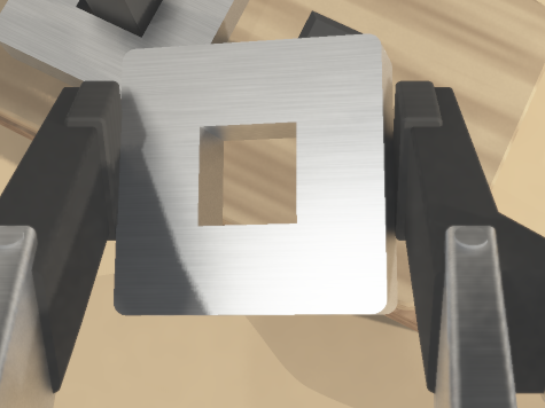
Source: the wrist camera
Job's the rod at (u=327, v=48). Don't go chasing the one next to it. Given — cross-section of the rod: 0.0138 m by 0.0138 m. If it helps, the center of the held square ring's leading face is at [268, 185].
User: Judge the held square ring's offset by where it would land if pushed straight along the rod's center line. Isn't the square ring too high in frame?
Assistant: No
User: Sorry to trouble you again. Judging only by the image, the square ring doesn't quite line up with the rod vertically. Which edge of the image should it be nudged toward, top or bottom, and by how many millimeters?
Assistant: Top, 31.0 mm
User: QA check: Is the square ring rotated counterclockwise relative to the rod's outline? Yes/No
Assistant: Yes
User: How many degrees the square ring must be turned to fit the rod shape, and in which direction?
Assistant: 26° clockwise
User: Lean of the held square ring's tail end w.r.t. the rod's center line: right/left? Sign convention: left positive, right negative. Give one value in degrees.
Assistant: 12
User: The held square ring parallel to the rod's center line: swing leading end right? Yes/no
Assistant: no
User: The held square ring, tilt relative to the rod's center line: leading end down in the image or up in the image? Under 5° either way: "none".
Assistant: none
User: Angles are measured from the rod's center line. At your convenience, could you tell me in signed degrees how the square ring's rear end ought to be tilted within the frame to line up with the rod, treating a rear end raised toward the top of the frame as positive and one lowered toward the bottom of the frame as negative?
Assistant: +3°
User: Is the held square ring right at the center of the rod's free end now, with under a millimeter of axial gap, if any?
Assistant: no
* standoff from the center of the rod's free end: 10.4 mm
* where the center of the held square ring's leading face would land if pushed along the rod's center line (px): [270, 194]
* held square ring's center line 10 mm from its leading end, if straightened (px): [265, 174]
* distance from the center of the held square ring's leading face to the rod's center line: 33.1 mm
